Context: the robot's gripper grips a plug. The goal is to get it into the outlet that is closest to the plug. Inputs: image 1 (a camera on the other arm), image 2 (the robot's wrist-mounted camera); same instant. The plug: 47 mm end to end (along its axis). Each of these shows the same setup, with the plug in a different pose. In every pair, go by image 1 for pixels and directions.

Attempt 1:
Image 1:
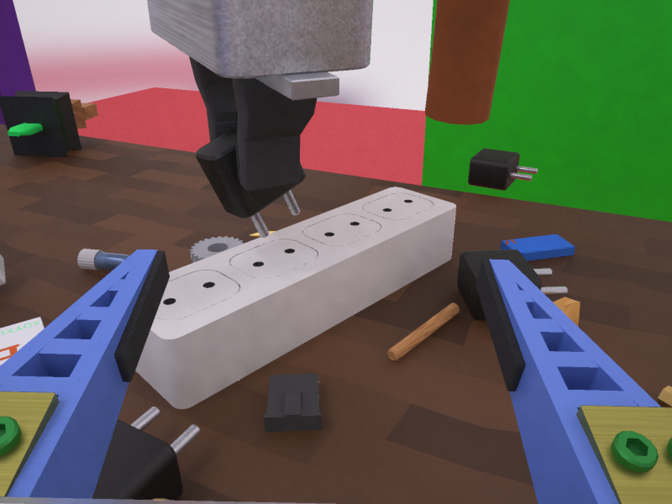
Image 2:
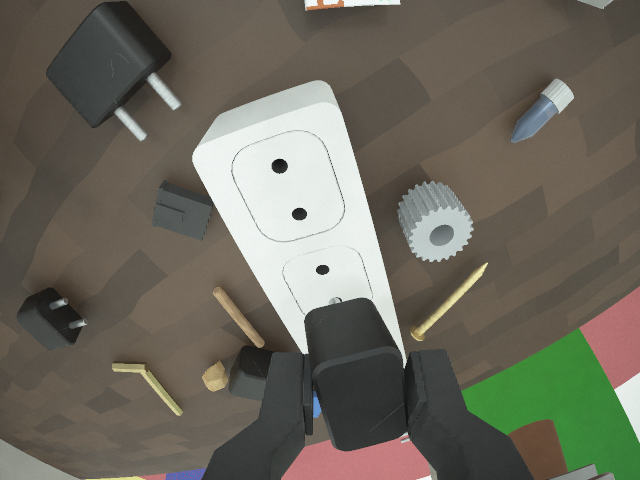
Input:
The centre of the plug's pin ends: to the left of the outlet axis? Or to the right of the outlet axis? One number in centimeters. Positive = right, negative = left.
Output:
+0.42

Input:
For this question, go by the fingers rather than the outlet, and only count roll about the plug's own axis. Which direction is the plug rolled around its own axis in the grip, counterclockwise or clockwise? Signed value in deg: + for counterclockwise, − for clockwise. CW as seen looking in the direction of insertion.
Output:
+12

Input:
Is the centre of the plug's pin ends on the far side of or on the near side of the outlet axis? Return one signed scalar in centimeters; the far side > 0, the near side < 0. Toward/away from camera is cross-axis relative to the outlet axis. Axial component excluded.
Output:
+0.43

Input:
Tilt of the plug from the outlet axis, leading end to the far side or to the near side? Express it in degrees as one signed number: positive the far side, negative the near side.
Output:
+4

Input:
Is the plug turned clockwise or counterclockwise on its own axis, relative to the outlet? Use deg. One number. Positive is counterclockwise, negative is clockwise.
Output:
-7

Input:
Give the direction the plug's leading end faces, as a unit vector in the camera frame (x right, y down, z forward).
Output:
[0.35, 0.78, 0.52]

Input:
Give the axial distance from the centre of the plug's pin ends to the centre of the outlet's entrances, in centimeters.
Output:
1.50 cm

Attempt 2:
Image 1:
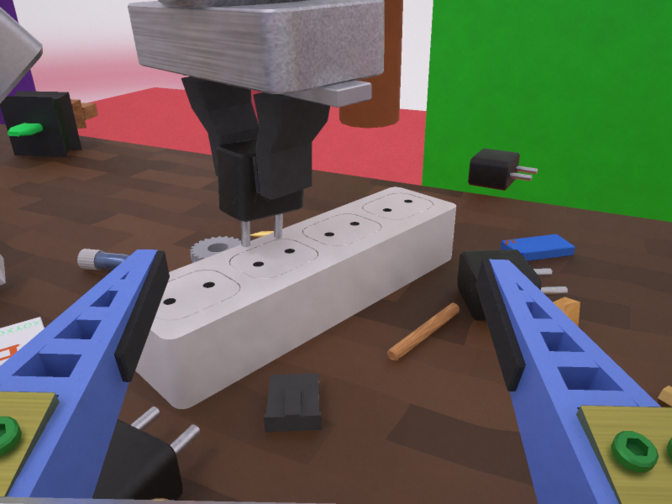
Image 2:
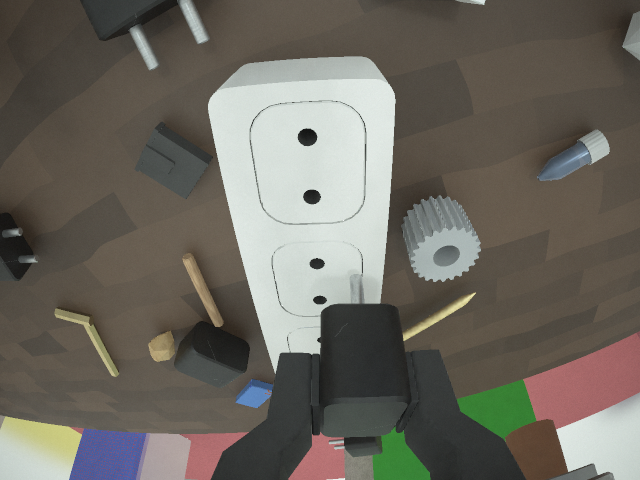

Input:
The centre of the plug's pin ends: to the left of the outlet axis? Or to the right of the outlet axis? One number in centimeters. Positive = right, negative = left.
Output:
-0.52

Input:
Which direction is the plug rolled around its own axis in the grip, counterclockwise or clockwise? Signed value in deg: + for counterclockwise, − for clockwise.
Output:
0

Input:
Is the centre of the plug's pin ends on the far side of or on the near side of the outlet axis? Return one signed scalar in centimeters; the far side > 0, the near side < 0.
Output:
+1.17

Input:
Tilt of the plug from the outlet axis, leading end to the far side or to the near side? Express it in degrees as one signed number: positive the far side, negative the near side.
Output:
-2

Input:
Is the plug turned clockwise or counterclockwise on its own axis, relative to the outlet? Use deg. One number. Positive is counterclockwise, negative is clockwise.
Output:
-3

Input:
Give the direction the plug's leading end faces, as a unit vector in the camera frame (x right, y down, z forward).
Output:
[-0.04, 0.91, 0.41]

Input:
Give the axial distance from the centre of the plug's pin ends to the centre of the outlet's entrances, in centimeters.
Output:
0.34 cm

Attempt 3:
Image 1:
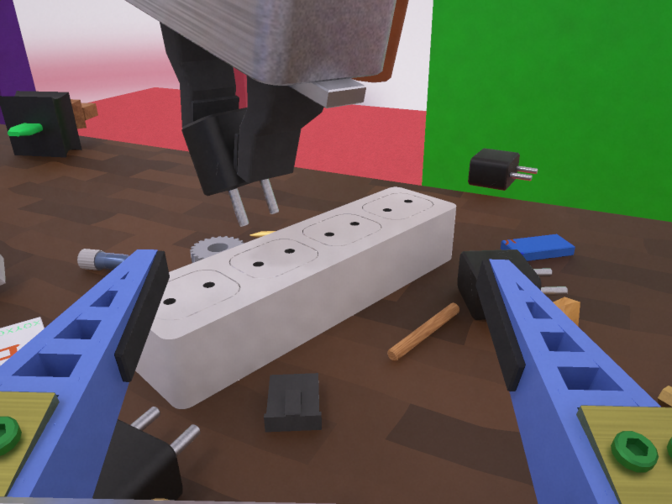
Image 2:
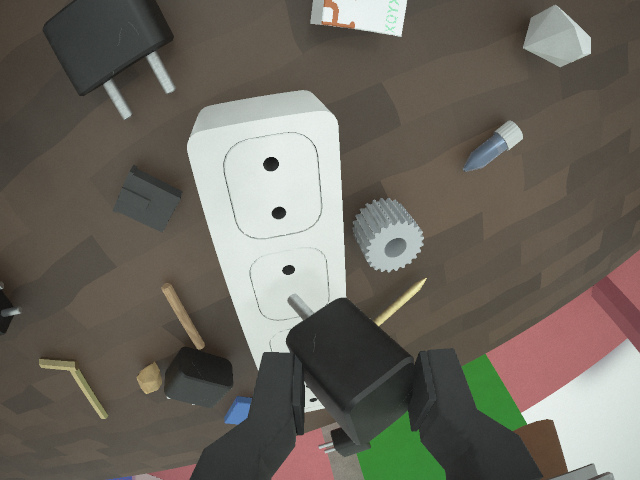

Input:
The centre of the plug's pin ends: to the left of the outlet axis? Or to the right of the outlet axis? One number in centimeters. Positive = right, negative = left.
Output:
-0.52

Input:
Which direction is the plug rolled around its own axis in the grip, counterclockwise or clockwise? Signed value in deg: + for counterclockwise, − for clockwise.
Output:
+13

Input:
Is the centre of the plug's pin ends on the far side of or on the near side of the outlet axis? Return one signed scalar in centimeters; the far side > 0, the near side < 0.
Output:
-0.39

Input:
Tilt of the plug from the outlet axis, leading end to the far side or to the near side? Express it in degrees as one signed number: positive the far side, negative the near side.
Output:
-17

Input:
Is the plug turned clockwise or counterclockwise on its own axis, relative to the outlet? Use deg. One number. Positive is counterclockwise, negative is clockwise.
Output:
+7

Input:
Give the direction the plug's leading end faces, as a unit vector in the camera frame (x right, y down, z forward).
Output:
[0.29, 0.94, 0.20]

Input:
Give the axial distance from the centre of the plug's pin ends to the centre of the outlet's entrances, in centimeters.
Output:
2.18 cm

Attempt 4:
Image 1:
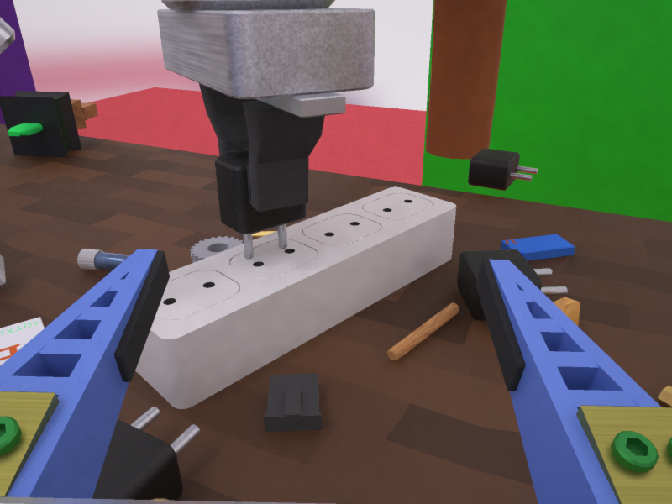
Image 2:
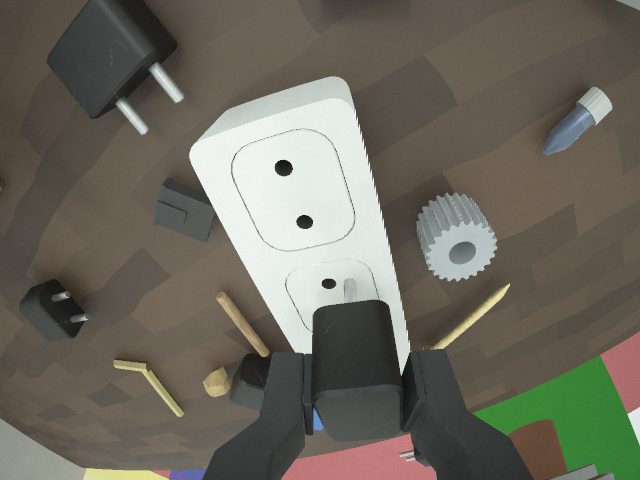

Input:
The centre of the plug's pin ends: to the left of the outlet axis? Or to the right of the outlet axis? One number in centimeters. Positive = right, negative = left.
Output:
-0.36

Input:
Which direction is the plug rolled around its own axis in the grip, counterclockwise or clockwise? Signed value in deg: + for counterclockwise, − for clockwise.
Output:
+10

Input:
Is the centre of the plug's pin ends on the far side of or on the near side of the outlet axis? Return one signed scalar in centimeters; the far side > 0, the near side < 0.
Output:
+0.51

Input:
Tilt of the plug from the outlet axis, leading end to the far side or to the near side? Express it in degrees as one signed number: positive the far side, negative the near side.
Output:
-2

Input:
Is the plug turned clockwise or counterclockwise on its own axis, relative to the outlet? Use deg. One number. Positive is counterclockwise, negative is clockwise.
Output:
-7

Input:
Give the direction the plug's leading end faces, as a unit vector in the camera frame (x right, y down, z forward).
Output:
[0.01, 0.90, 0.43]

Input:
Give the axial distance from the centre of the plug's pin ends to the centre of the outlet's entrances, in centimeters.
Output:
0.05 cm

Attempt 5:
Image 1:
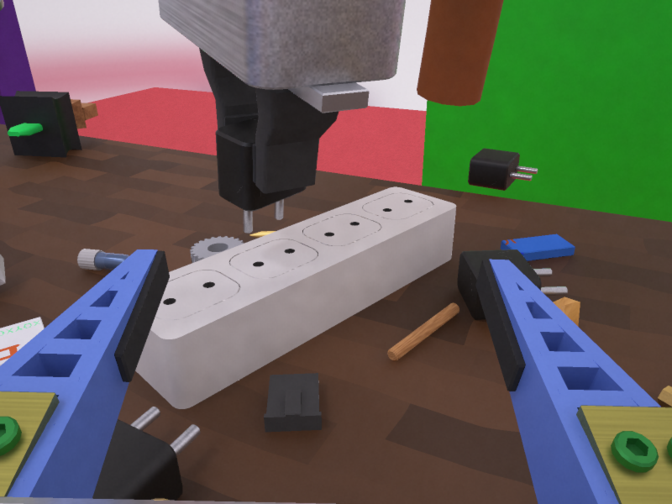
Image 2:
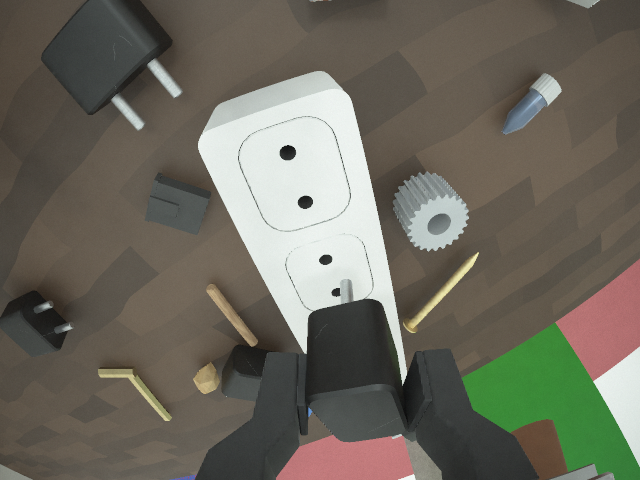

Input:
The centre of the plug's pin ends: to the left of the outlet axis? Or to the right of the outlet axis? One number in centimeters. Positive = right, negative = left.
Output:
-0.38

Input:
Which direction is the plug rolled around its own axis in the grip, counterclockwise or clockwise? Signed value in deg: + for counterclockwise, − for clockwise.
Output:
+18

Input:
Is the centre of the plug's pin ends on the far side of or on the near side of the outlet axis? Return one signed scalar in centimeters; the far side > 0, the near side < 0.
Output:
+0.41

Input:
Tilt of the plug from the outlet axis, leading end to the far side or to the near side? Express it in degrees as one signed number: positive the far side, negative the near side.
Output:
+7

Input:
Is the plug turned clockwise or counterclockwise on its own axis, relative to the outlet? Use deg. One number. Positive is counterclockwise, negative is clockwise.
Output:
+3

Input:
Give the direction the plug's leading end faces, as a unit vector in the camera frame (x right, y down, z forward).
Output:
[-0.07, 0.83, 0.55]

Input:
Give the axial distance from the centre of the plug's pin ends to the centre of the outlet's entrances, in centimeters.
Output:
1.56 cm
